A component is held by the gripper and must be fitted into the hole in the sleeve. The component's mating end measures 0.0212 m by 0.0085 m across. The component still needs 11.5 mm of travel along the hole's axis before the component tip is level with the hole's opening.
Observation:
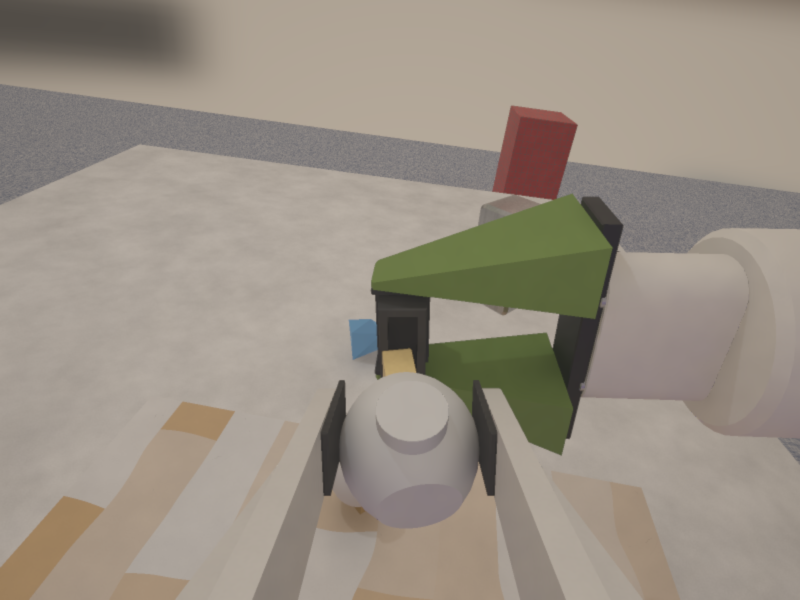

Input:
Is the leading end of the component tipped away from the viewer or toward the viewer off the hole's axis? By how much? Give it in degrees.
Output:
Toward, 9 degrees
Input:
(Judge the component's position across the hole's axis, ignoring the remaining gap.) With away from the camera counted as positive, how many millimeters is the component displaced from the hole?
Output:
2 mm
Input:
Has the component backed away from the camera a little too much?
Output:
Yes
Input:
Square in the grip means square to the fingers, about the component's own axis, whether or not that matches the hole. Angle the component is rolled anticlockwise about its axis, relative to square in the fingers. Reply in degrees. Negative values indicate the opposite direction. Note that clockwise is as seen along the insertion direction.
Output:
-1
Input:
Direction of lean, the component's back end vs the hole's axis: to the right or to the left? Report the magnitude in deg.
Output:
Right, 9 degrees
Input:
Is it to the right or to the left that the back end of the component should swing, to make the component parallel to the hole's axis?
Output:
Left
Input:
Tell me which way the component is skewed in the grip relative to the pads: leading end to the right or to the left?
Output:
Left
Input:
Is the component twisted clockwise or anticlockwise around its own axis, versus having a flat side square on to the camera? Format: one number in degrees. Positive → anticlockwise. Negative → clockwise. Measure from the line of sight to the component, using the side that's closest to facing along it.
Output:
-6
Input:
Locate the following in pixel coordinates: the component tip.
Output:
(396, 372)
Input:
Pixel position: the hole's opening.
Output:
(402, 345)
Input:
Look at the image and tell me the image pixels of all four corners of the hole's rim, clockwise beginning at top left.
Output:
(387, 317), (417, 317), (417, 372), (388, 372)
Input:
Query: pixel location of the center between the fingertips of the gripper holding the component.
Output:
(409, 406)
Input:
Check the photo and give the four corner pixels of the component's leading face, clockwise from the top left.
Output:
(382, 351), (409, 348), (409, 392), (384, 394)
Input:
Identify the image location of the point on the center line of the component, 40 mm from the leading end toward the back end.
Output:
(417, 497)
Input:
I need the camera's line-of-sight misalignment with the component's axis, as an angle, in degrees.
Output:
50 degrees
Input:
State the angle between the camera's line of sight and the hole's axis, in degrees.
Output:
37 degrees
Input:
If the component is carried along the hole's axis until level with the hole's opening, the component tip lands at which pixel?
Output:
(397, 349)
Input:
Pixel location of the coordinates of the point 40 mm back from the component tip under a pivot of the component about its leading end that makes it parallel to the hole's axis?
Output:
(392, 483)
